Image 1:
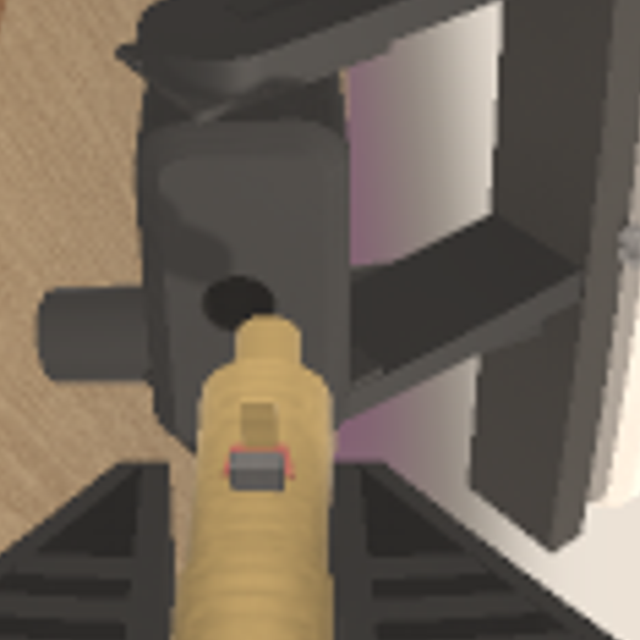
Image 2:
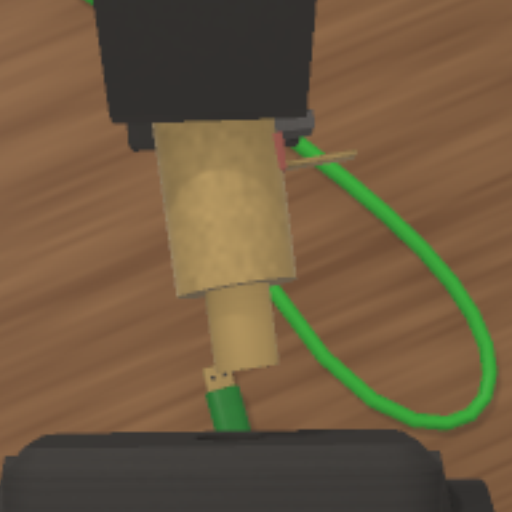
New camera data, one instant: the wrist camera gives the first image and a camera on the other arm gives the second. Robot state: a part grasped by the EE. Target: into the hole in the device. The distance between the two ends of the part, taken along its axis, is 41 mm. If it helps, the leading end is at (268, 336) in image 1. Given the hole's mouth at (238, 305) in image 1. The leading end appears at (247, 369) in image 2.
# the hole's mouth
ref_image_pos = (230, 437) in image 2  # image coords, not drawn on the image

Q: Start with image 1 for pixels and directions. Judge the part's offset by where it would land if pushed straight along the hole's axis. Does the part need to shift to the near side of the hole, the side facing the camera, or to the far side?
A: far
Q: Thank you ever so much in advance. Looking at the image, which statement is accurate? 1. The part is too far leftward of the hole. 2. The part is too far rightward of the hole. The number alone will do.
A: 2
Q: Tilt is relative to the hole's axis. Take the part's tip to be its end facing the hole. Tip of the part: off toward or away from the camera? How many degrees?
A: Toward, 8°
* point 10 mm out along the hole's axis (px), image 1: (237, 386)
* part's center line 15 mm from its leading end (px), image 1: (261, 490)
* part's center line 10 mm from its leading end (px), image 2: (230, 241)
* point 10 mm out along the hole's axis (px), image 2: (230, 313)
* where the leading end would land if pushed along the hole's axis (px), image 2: (247, 439)
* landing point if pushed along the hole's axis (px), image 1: (268, 292)
